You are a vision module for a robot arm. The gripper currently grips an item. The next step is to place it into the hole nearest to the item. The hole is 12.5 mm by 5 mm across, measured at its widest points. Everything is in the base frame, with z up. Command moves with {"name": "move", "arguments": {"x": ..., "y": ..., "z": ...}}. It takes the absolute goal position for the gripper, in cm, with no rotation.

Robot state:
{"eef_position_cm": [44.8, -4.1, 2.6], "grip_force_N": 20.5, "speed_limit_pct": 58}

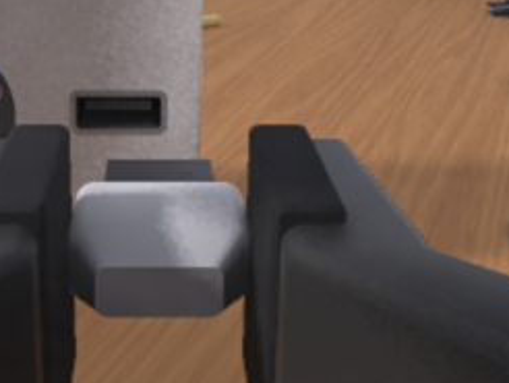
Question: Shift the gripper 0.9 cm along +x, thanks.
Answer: {"name": "move", "arguments": {"x": 45.7, "y": -4.1, "z": 2.6}}
